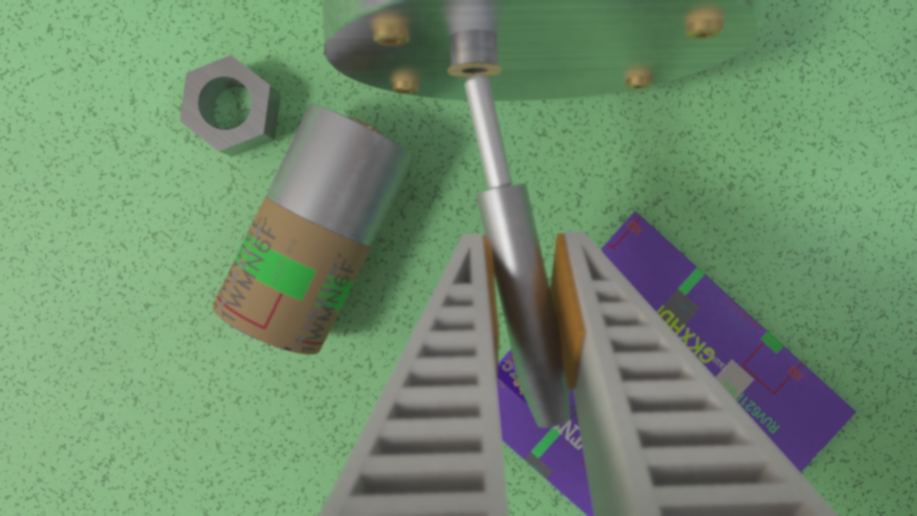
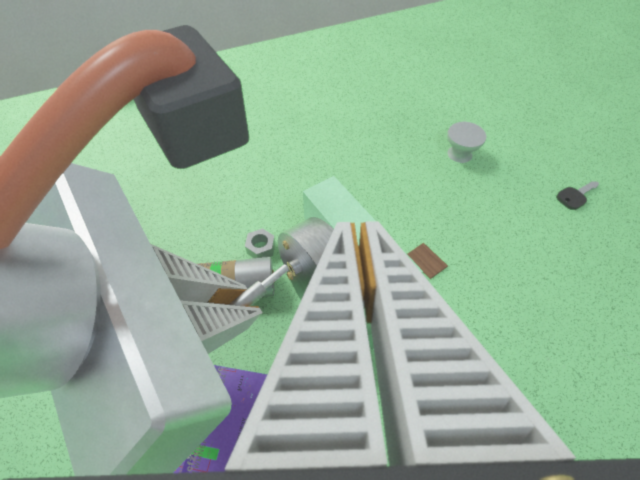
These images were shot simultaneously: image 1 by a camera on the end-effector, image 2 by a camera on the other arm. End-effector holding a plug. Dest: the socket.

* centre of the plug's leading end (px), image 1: (475, 78)
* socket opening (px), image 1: (474, 70)
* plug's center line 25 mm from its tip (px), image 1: (510, 232)
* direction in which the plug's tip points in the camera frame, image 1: [-0.22, -0.97, -0.02]
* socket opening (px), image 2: (291, 269)
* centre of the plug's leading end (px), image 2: (286, 266)
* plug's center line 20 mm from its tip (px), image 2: (259, 289)
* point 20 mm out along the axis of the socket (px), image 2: (259, 286)
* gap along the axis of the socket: 2.4 mm
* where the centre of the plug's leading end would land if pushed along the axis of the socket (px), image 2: (290, 264)
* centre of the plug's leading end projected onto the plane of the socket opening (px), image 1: (475, 63)

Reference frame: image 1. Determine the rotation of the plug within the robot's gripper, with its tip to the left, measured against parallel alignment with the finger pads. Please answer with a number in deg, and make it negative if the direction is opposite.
11.5

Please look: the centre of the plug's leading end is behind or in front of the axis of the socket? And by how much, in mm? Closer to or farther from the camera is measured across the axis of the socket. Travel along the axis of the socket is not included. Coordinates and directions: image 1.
4.5 mm in front

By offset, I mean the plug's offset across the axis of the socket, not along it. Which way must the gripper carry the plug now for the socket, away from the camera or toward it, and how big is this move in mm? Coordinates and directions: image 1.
Away from the camera, 4.5 mm.

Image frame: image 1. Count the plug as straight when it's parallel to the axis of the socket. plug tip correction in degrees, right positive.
11.5

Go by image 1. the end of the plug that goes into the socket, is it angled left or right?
left

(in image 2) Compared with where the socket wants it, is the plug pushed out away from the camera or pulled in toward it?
Pulled in

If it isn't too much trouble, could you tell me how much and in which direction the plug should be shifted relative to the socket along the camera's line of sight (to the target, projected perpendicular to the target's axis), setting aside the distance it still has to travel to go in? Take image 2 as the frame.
4.0 mm away from the camera
